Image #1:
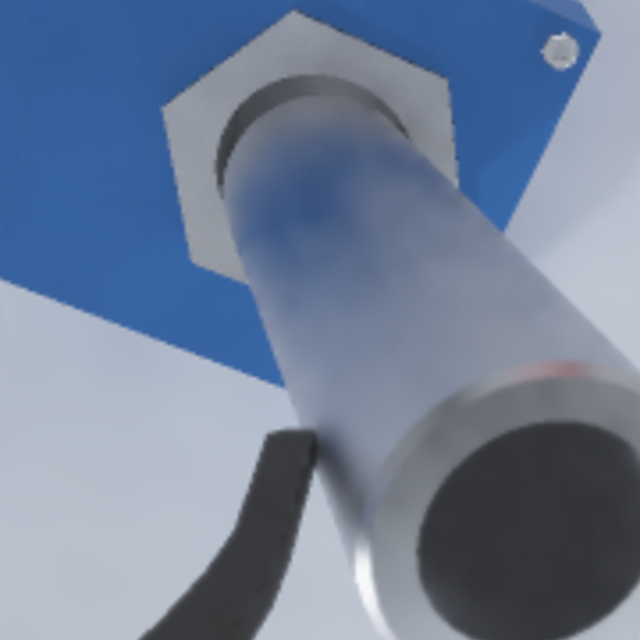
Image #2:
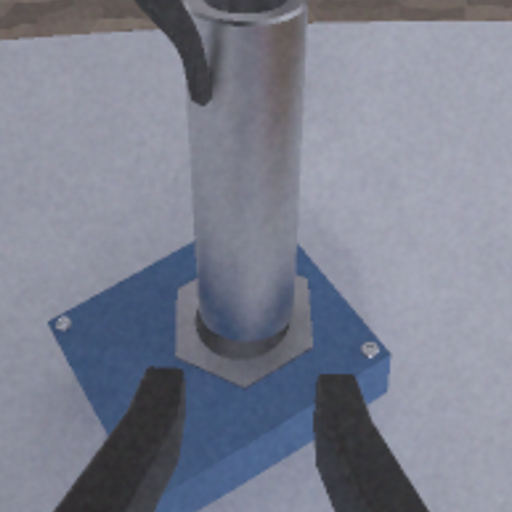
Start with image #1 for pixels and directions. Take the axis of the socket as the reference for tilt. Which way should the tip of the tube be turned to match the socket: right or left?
Right

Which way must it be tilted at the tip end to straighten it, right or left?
right

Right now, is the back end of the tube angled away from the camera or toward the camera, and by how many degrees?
Toward the camera, 6 degrees

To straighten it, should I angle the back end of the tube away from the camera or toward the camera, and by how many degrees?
Away from the camera, 6 degrees

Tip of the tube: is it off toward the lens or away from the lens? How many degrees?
Away from the lens, 6°

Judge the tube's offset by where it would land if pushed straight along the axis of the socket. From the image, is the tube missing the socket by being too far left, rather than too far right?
No

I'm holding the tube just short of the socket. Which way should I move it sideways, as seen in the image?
Left.
